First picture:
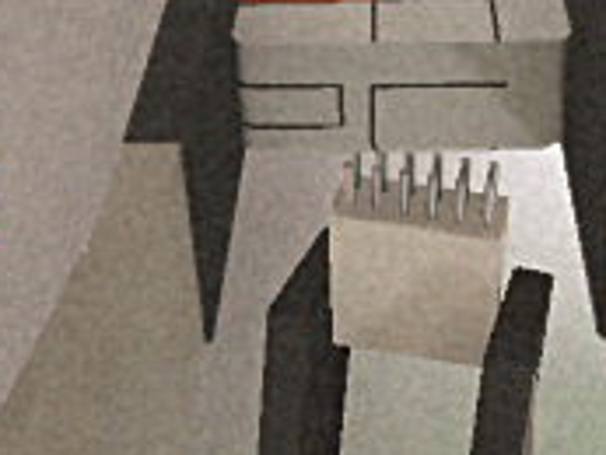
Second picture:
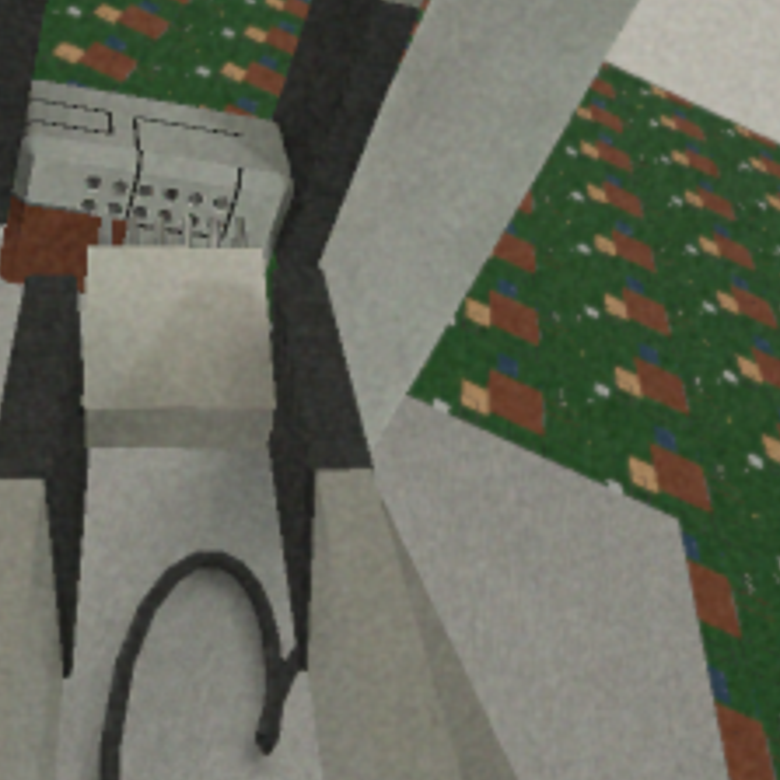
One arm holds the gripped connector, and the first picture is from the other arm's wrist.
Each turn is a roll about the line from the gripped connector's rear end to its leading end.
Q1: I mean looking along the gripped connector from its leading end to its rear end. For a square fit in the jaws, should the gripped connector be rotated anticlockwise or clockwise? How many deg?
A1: 4° clockwise

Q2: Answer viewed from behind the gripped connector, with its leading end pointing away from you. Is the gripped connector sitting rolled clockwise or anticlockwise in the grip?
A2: clockwise

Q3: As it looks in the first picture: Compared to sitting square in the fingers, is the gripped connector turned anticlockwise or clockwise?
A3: anticlockwise

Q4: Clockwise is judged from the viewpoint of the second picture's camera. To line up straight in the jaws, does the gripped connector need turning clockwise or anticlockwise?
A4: anticlockwise

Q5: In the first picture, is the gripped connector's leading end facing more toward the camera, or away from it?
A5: toward
